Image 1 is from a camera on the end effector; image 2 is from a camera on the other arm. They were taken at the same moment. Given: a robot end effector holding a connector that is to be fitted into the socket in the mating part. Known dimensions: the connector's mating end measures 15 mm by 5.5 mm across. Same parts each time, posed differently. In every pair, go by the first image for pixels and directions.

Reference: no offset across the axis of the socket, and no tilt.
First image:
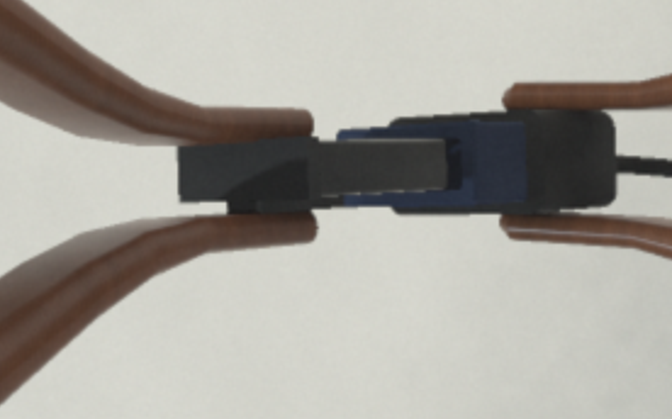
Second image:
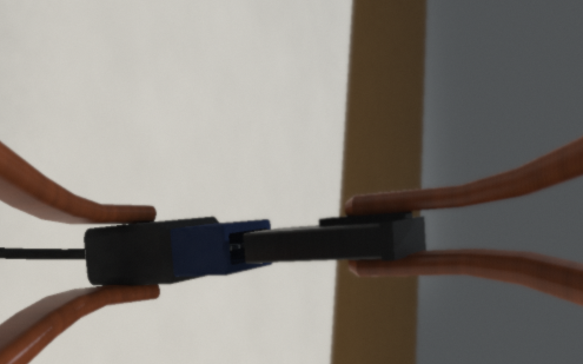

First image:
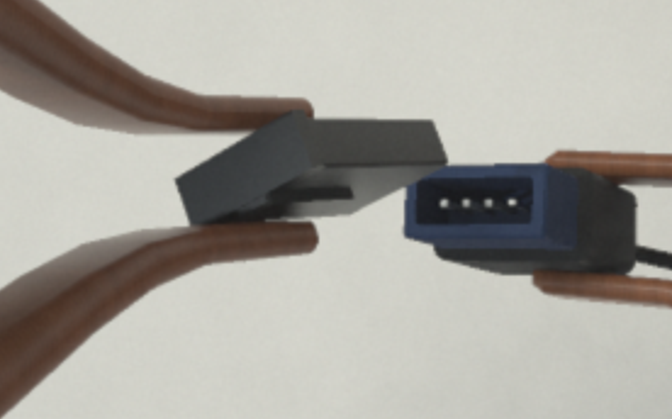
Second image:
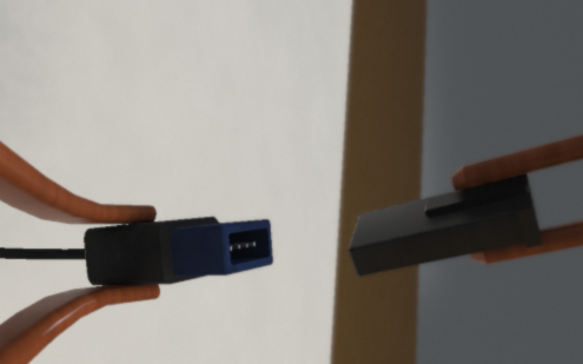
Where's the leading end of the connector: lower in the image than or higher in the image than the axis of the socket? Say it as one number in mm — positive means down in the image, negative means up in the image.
-0.3
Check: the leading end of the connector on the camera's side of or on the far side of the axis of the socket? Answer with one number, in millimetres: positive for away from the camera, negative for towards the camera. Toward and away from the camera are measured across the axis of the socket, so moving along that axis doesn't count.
2.1
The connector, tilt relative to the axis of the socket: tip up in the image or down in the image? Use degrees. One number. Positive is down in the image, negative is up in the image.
-12
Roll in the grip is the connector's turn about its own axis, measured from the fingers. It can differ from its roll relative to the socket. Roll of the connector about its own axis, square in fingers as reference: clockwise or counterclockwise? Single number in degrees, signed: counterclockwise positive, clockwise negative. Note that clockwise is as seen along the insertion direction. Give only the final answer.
22
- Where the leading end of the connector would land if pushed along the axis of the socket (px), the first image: (459, 193)
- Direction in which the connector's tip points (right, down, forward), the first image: [0.63, -0.03, 0.77]
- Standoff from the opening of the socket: 19.8 mm

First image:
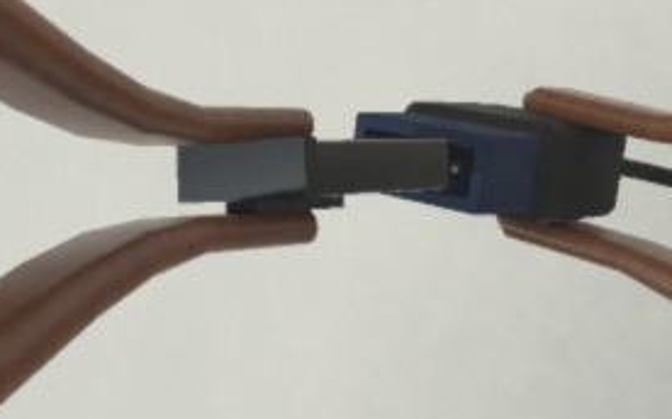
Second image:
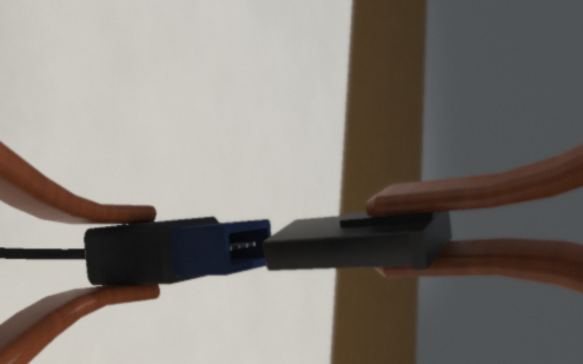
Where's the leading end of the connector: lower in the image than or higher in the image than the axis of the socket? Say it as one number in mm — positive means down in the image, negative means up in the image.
0.4
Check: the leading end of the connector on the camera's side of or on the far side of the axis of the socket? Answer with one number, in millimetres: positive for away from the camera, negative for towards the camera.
-1.6
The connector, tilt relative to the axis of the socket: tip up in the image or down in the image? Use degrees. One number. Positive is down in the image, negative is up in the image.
0
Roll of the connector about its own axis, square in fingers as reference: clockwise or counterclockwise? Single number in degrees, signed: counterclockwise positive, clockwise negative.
0
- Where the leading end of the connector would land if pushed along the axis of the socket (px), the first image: (426, 164)
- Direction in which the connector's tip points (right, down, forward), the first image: [0.65, -0.03, 0.76]
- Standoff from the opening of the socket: 7.2 mm

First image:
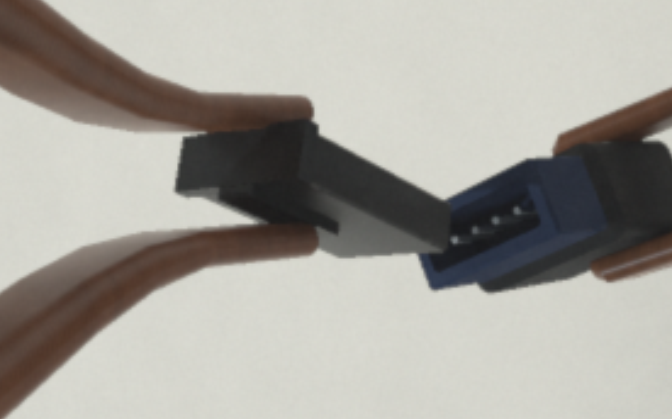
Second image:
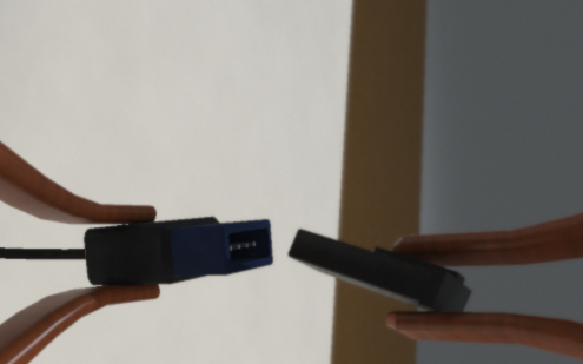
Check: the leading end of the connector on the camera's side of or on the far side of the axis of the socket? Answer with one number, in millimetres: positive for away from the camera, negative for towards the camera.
4.9
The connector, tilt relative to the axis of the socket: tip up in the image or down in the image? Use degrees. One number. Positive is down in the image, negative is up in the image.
20
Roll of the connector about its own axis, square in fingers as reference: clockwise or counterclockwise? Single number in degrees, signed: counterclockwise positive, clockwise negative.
4
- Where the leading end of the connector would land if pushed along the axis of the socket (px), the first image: (442, 226)
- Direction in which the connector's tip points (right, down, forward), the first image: [0.66, 0.30, 0.69]
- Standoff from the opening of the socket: 9.6 mm

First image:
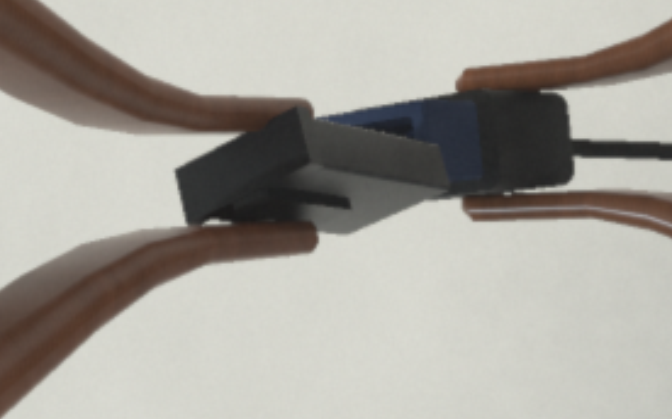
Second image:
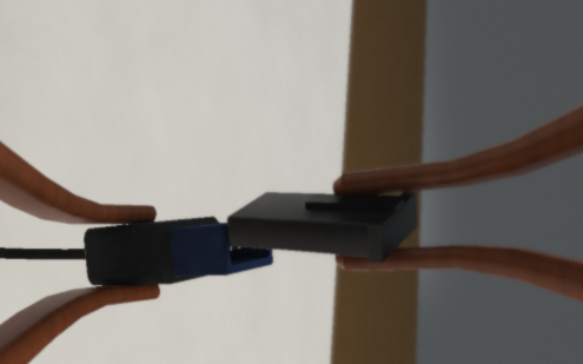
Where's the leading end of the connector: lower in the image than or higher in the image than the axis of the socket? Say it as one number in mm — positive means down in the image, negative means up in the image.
4.9
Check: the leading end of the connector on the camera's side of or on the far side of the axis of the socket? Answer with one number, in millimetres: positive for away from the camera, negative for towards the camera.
-6.4
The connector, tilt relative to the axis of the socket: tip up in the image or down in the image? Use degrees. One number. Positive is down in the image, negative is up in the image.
7
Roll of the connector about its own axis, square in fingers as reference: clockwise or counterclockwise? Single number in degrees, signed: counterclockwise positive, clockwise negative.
20
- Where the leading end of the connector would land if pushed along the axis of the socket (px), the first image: (407, 190)
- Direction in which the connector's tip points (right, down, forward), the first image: [0.64, 0.09, 0.76]
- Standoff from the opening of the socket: 3.3 mm

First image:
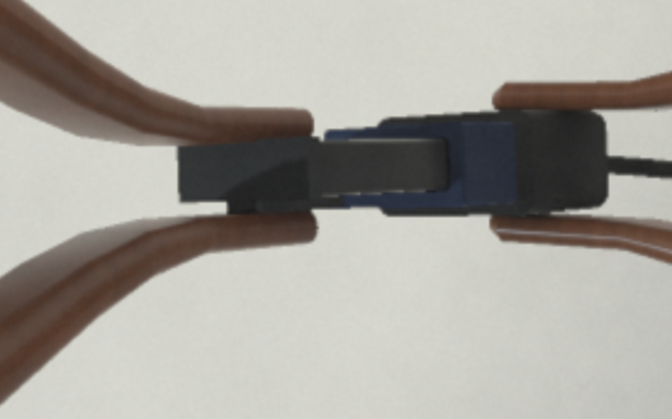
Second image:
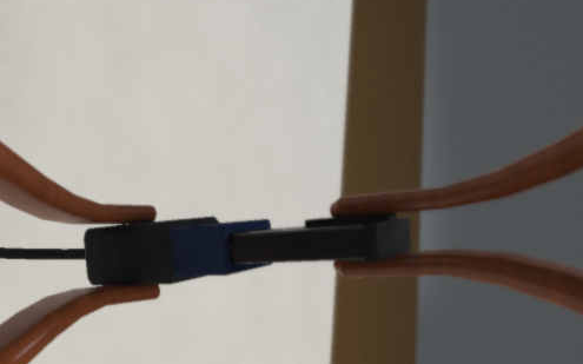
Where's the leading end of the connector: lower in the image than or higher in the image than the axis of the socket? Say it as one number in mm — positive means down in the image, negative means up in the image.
0.0
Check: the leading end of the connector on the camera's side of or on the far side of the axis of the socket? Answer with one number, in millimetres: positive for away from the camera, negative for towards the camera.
0.0
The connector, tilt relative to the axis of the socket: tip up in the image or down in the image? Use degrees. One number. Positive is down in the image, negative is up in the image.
0
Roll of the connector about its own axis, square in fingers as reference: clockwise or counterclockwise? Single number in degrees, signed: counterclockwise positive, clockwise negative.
0
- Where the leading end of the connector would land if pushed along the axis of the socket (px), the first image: (390, 166)
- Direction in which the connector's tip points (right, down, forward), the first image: [0.63, -0.03, 0.77]
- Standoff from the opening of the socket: 0.2 mm
